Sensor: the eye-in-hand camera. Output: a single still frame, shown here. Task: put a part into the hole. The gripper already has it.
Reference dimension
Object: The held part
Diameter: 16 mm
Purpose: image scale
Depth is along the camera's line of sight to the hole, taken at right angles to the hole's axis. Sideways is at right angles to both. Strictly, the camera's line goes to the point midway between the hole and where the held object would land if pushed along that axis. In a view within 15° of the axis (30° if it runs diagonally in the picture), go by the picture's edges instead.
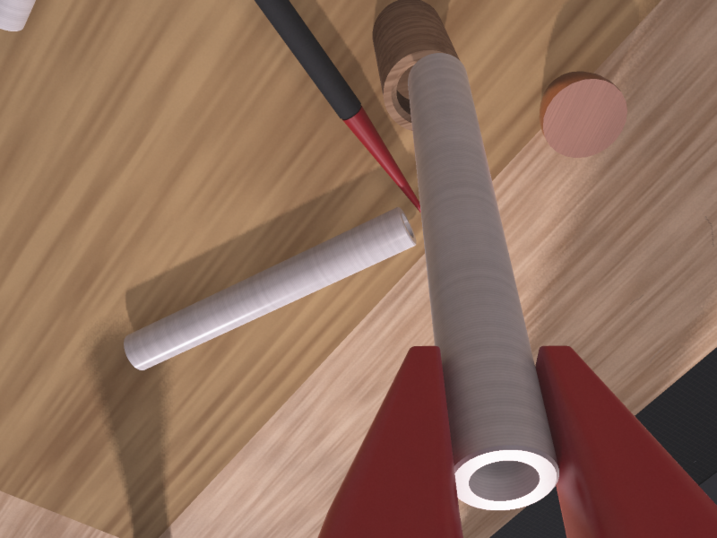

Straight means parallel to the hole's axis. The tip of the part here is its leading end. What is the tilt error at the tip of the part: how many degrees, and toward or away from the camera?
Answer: 5.6° toward the camera

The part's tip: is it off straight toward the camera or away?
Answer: Toward, by 5.6°.

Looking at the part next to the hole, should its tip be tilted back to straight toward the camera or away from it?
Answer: Its tip should be tilted back away from the camera.

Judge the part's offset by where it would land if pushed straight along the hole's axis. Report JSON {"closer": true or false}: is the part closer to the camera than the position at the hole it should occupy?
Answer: {"closer": true}

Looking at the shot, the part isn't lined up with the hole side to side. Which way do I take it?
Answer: Left

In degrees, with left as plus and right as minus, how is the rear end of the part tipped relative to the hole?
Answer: +4.7°

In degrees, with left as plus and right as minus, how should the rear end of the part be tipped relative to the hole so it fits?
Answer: -4.7°

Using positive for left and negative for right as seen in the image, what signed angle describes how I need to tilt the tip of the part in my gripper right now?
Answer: 4.7°
